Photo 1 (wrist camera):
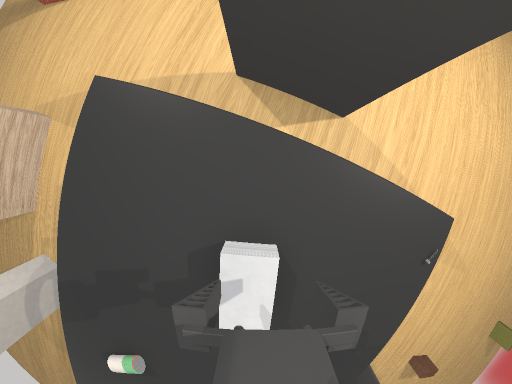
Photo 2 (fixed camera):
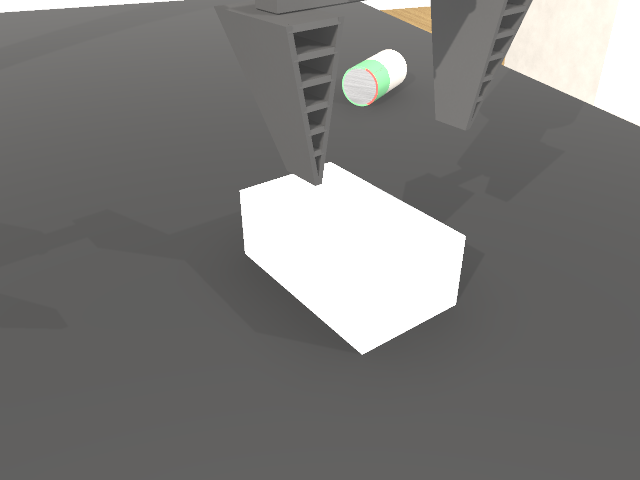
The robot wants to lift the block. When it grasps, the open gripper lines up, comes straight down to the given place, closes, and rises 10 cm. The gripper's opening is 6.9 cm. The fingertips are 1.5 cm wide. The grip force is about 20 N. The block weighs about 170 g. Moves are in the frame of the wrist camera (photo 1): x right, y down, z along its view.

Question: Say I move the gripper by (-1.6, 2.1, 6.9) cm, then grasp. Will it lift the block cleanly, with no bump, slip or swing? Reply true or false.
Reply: true

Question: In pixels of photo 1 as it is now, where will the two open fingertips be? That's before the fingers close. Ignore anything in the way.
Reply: (216, 278) and (281, 280)

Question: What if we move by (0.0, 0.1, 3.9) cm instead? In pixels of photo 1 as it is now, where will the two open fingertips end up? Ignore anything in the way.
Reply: (227, 271) and (303, 273)

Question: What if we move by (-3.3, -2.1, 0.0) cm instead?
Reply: (176, 258) and (270, 264)

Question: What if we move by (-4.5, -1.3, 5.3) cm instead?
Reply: (183, 250) and (253, 254)

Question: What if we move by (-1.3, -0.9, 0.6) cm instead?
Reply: (205, 273) and (296, 276)

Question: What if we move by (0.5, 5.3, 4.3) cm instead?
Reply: (234, 317) and (303, 317)

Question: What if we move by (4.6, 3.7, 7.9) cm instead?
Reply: (273, 289) and (332, 287)

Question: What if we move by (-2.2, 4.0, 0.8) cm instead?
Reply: (199, 324) and (281, 328)
